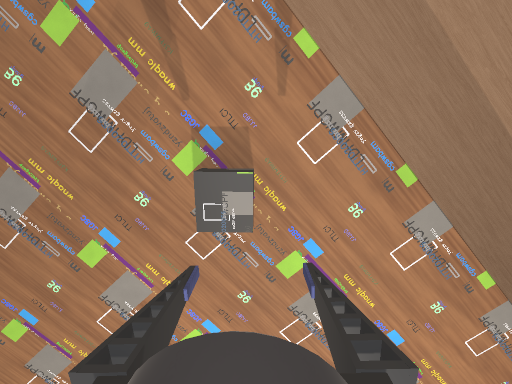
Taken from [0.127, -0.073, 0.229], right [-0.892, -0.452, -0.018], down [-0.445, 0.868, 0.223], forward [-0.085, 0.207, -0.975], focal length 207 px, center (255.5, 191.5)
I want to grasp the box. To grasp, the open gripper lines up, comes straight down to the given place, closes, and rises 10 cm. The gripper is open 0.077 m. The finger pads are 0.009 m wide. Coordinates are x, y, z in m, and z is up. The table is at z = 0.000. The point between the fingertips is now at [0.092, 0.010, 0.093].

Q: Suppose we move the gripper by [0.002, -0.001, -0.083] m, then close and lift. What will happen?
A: A finger hits the box on the way in.

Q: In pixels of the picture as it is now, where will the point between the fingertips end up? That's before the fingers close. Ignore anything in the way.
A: [253, 224]
